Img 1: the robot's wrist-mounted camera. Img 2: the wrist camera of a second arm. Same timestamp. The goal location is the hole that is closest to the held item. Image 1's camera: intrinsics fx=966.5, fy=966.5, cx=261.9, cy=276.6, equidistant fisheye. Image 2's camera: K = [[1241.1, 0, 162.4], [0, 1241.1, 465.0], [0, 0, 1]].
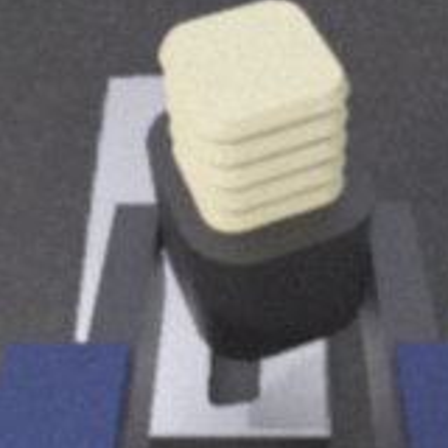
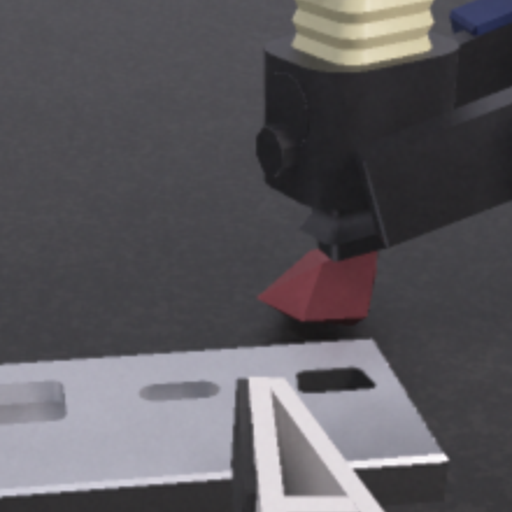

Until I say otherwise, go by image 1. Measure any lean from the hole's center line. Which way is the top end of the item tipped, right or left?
It's tipped left.

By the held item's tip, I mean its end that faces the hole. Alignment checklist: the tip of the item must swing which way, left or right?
left

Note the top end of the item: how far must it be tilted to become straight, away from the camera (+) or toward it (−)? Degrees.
-2°

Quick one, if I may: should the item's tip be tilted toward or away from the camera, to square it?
Away

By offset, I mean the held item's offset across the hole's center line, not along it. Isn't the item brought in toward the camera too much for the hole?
Yes

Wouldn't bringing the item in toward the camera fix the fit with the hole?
No

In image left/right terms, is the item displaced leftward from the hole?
No

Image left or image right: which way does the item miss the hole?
Image right

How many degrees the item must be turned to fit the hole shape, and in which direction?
22° clockwise

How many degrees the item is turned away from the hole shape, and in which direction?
22° counterclockwise

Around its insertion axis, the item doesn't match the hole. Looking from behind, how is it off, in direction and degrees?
Counter-clockwise by 22°
